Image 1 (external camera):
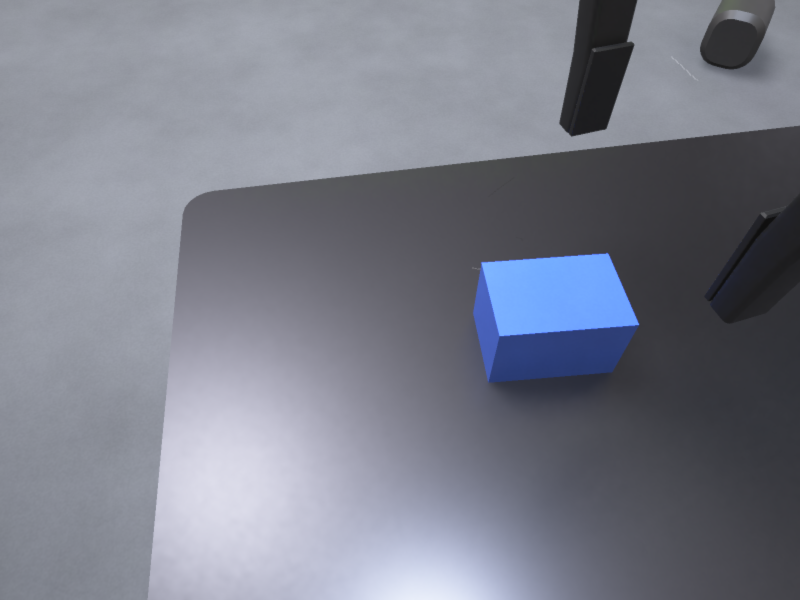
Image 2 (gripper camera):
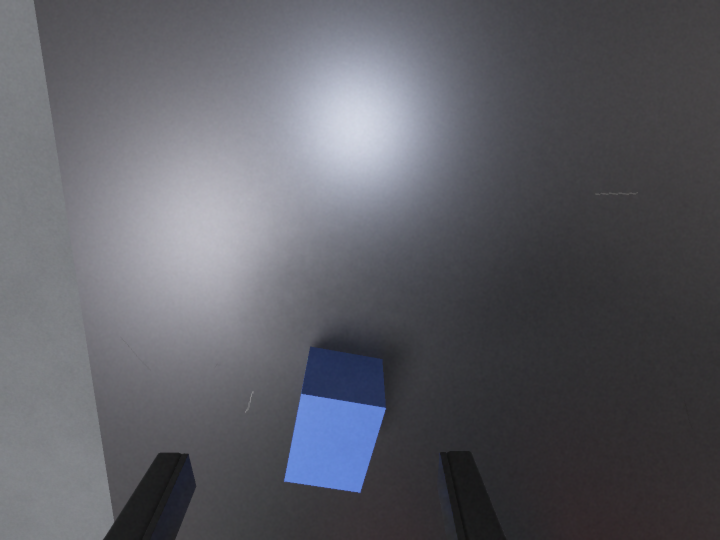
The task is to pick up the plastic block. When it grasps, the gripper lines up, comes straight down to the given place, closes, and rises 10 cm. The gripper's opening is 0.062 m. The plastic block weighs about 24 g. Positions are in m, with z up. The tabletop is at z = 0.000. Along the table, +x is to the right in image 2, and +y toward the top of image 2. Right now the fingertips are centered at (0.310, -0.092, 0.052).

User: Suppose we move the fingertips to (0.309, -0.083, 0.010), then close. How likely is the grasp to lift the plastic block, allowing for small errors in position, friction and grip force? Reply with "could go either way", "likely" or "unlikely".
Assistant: unlikely
